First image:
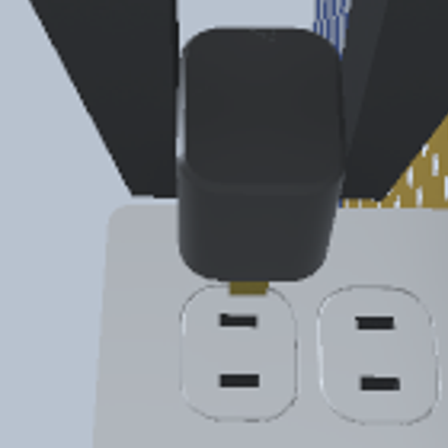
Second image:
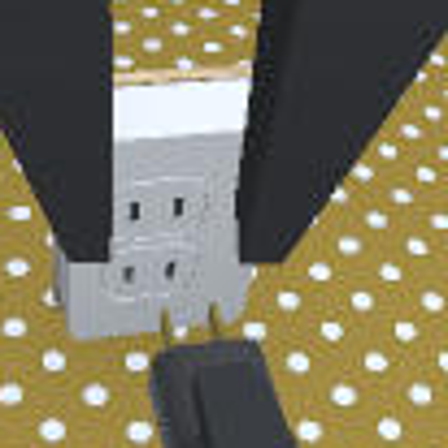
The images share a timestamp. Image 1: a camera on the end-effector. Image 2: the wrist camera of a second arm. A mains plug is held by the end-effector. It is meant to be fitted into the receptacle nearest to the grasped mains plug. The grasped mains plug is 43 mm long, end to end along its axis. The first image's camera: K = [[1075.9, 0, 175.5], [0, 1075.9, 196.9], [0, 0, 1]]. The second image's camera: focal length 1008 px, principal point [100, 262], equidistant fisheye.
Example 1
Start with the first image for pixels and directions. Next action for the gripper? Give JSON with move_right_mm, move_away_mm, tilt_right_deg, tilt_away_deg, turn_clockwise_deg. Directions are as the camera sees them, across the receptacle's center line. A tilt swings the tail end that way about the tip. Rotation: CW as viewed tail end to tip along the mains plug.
{"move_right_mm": 0.0, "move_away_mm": 0.1, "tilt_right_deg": 0, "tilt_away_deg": 0, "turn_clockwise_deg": 0}
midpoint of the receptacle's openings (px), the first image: [239, 350]
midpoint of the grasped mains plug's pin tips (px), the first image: [247, 258]
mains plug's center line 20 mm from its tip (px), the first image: [252, 194]
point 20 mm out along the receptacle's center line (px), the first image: [242, 304]
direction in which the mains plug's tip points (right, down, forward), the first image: [0.01, 0.53, 0.85]
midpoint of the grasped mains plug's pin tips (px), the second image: [187, 312]
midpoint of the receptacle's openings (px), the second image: [156, 209]
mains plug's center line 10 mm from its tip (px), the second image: [196, 342]
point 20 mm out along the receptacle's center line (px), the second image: [172, 261]
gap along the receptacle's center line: 37.5 mm
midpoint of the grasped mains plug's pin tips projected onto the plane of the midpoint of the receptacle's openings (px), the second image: [156, 209]
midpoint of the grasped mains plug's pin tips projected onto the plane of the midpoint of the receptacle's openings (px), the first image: [238, 350]
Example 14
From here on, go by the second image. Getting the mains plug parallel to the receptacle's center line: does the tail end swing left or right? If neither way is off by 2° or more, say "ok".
ok
